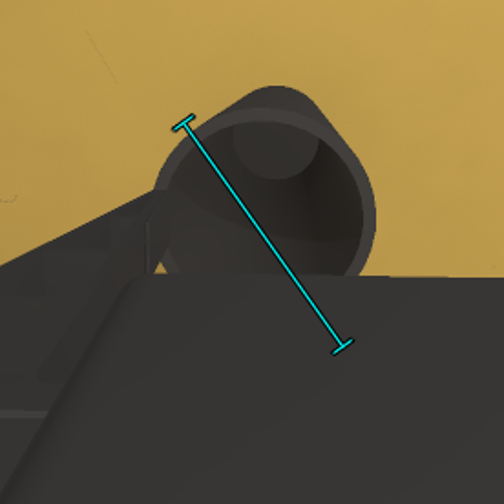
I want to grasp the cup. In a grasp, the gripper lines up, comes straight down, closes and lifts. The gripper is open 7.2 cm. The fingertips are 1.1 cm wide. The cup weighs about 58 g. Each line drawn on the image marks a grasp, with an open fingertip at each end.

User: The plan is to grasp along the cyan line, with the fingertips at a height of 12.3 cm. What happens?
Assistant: The fingers miss it, and close on air.
